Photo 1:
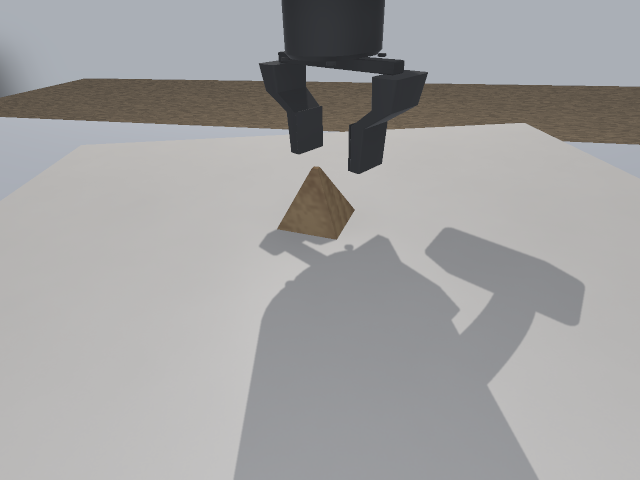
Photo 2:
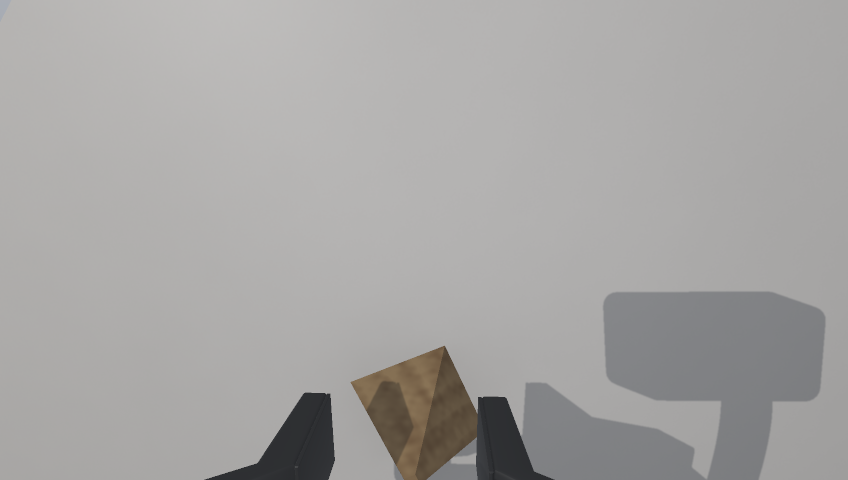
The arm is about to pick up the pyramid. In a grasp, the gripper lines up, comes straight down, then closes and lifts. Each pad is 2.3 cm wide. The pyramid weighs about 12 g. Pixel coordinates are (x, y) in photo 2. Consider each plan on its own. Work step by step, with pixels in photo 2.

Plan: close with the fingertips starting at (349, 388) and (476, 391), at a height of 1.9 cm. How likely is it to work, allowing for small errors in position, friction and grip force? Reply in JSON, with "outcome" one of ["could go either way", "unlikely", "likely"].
Way in: clear.
The fingers overlap it by 0.6 cm from their tips.
They meet a corner or a slope.
That's too steep for friction to hold.
Answer: {"outcome": "unlikely"}

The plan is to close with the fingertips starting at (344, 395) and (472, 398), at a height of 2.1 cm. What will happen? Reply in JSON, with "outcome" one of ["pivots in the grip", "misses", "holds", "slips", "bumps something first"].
Way in: clear.
The fingers overlap it by 0.6 cm from their tips.
They meet a corner or a slope.
That's too steep for friction to hold.
Answer: {"outcome": "slips"}
